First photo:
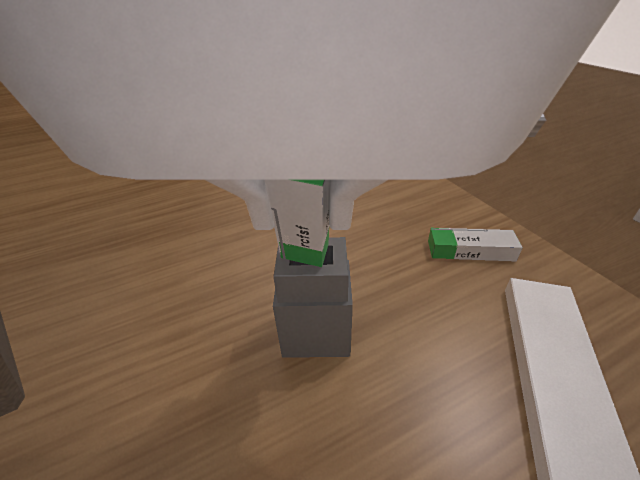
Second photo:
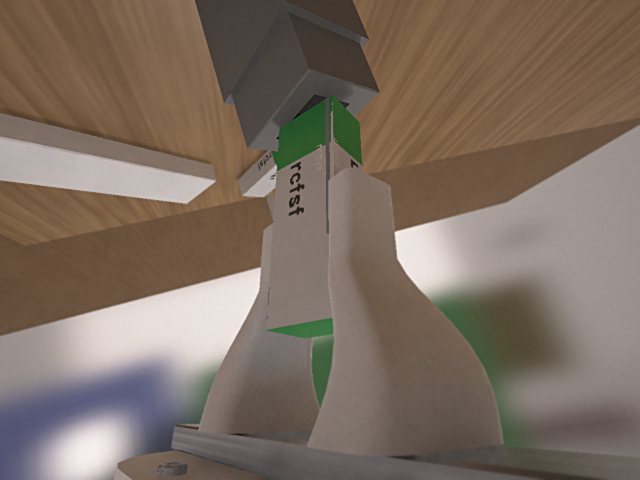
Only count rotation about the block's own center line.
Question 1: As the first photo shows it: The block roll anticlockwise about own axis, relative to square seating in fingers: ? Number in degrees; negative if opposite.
-14
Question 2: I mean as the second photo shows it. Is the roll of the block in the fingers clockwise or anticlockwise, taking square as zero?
clockwise
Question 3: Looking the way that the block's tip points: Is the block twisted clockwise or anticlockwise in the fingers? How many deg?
14 degrees clockwise
